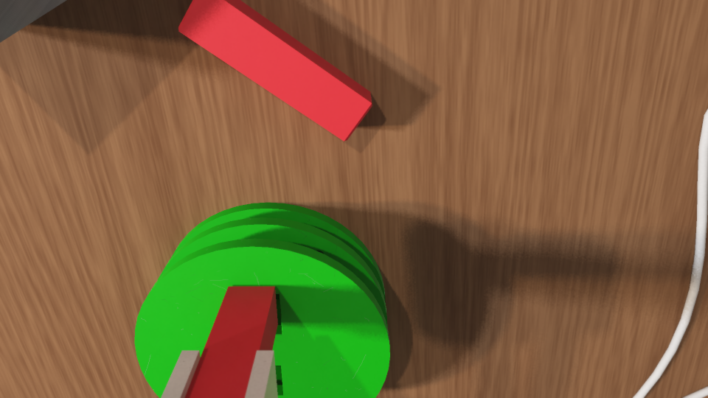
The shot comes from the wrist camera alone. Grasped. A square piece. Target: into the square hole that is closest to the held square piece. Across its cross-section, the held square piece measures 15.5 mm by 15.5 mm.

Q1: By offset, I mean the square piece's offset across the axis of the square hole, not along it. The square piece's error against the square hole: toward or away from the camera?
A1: Toward
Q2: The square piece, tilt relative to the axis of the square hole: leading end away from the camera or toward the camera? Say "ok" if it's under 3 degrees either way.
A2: ok
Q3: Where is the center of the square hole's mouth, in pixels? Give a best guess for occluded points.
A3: (255,314)
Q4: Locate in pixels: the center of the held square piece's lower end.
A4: (253,304)
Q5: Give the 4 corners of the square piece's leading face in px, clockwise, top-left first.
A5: (231,286), (273,286), (275,320), (235,320)
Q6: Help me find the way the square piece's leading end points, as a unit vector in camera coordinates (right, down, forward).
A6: [0.00, -0.42, 0.91]
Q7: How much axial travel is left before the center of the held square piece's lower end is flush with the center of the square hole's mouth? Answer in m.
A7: 0.000 m
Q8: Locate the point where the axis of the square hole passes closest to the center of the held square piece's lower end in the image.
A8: (255,315)
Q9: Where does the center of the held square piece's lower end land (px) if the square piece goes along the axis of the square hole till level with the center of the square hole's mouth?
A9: (254,303)
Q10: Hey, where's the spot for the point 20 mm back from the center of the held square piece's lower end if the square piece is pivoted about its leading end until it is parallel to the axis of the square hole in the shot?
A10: (242,344)
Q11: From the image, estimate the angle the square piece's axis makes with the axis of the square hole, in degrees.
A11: 0.5
